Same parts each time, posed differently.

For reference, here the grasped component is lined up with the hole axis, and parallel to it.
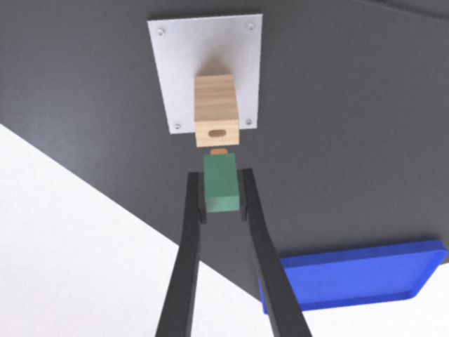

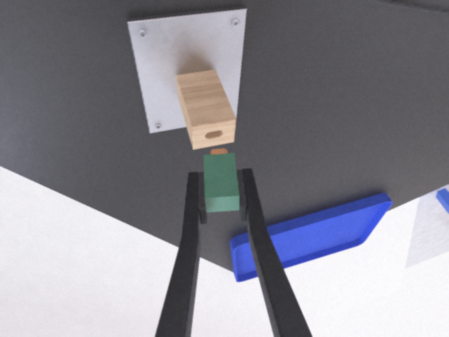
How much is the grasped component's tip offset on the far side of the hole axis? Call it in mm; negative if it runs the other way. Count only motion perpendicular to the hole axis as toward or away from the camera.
-1.3
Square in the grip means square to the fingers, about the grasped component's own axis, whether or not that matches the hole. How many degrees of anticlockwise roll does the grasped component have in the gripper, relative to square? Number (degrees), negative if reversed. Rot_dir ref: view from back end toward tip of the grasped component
0.0
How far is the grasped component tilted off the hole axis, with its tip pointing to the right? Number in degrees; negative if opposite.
+10.7
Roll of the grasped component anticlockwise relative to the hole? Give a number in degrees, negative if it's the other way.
+3.2
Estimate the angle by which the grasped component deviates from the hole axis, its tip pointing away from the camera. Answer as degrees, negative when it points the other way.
+8.9
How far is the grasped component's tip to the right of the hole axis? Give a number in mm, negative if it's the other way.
-0.6
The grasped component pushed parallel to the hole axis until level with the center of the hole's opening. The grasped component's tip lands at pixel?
(212, 133)
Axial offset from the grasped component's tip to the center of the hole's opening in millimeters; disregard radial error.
11.1 mm

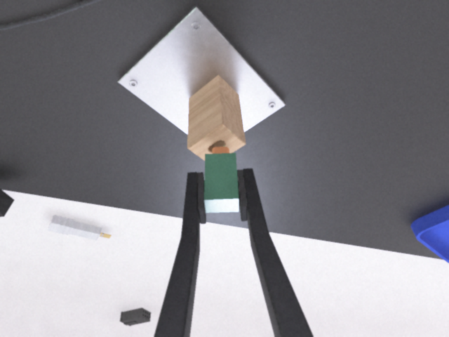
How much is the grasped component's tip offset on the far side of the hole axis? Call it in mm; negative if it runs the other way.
+0.7
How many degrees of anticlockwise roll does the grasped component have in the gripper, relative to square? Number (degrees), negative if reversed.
+0.1
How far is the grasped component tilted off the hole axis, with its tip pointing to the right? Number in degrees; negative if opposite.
+2.0
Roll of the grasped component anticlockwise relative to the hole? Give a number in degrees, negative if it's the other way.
-38.8
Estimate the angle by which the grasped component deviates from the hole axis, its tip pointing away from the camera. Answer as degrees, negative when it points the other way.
-3.9
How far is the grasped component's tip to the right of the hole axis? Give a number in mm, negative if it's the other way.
+1.7
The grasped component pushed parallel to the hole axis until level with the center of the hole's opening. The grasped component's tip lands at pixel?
(220, 147)
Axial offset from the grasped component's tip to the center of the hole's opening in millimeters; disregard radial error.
1.0 mm

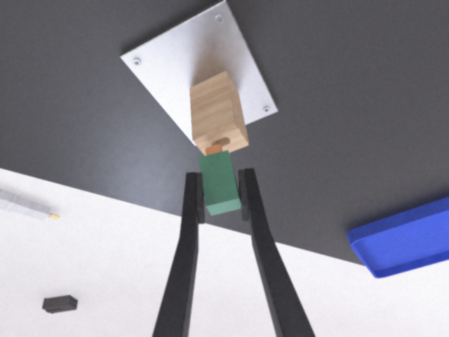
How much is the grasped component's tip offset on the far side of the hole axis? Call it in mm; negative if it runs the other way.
+0.2
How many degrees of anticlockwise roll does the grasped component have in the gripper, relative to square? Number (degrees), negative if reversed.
+9.6
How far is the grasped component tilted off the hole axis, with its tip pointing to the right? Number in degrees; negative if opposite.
-3.8
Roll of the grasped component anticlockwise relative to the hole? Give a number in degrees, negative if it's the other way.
-14.0
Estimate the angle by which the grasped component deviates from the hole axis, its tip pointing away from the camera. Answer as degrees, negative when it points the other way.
-6.8
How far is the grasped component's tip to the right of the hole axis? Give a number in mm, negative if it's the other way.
-3.8
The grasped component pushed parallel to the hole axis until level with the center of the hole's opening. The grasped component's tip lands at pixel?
(212, 144)
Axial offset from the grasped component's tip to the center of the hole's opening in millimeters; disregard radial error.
2.0 mm

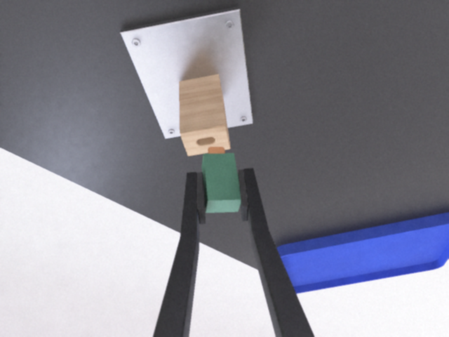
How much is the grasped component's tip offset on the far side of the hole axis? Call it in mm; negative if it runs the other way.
-1.1
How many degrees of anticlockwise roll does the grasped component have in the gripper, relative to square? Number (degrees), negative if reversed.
-9.2
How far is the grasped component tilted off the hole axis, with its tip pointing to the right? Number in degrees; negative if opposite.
-1.1
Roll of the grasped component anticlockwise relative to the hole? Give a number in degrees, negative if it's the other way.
-16.0
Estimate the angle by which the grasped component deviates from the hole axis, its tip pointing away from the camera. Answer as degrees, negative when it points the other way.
-2.4
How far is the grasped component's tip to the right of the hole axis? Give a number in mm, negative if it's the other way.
+4.3
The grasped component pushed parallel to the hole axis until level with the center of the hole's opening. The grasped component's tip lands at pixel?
(215, 139)
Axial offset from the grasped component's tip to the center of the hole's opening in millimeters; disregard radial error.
6.0 mm

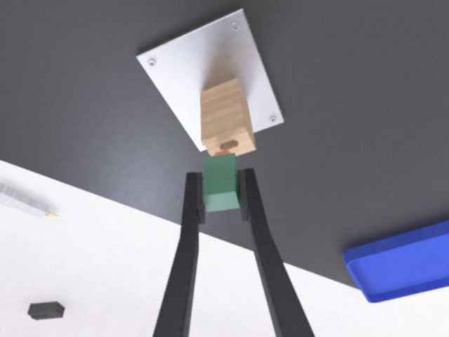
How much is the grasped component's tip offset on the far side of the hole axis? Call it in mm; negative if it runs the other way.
+2.1
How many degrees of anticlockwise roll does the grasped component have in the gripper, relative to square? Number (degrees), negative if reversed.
+9.8
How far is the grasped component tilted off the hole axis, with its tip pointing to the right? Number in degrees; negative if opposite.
+4.1
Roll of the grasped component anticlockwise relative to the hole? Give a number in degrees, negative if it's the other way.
-10.8
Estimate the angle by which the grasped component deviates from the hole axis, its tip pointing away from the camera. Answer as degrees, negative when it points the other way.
+6.0
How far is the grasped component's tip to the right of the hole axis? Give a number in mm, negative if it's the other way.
-3.4
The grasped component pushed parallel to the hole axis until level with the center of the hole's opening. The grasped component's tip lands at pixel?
(222, 149)
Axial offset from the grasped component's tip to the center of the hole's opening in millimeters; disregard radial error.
2.8 mm

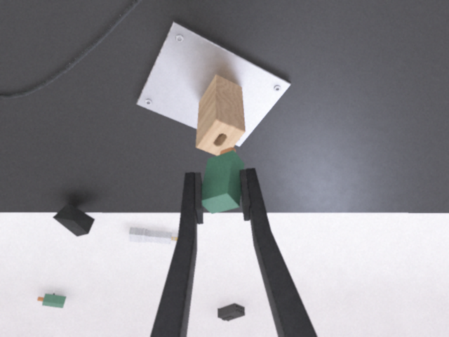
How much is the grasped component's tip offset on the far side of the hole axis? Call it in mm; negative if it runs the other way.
-4.7
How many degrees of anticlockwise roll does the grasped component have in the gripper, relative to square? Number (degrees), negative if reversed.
+30.1
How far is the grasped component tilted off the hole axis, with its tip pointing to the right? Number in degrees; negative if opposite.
+7.5
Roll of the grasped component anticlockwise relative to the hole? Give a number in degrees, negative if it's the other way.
-28.5
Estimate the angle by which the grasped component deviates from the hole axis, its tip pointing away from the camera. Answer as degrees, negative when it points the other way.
-0.4
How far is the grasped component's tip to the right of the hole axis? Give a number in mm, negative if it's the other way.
+3.4
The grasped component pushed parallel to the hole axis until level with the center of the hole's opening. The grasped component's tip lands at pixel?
(227, 132)
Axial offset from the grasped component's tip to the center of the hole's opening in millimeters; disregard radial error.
12.3 mm

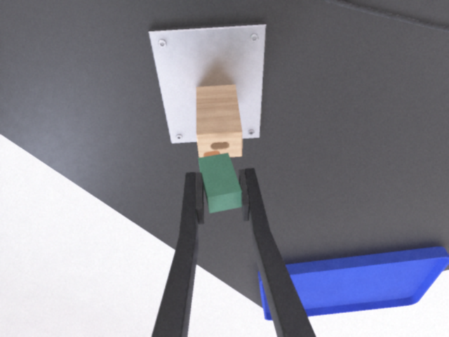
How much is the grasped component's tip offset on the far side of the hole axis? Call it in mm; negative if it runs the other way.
-1.0
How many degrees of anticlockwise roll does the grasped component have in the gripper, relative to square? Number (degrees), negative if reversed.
+0.3
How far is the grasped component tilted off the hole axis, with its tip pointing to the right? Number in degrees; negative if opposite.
-8.8
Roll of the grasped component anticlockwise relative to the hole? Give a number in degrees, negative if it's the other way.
0.0
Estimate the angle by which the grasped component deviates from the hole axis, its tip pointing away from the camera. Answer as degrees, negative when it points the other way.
+3.9
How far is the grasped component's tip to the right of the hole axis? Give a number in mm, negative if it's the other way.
-4.2
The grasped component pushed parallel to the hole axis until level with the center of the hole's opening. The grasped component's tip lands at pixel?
(210, 145)
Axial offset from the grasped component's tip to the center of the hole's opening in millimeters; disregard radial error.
5.7 mm
